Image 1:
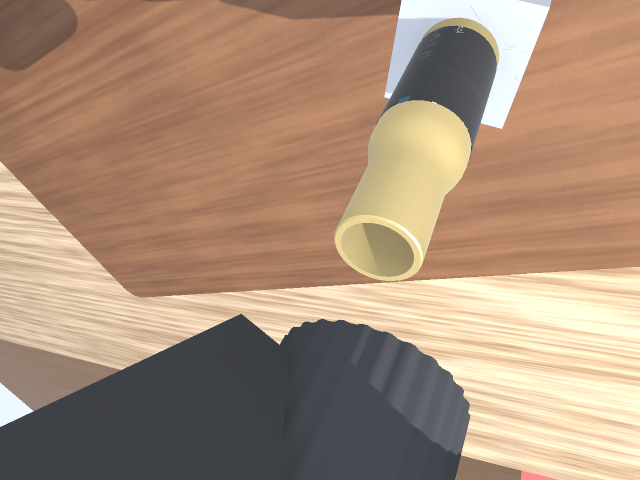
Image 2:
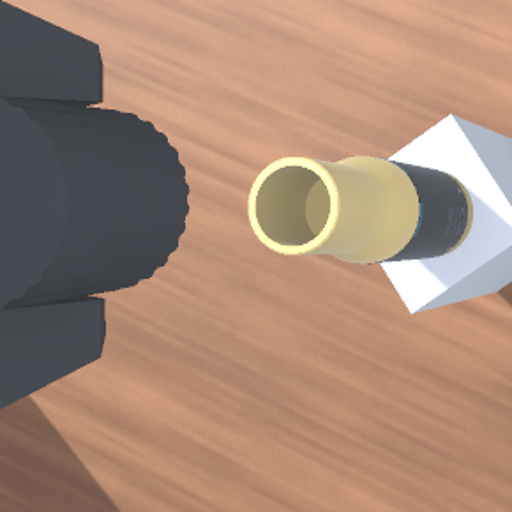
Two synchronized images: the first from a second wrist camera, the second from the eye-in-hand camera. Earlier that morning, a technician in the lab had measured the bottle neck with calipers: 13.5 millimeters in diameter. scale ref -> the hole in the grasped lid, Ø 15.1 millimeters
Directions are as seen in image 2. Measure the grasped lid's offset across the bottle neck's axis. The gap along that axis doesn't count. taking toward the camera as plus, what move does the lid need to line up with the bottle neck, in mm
+10 mm
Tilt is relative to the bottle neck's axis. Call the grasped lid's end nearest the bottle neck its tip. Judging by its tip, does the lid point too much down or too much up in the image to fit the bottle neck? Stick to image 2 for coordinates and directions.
up
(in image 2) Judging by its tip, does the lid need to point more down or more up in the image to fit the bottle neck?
down
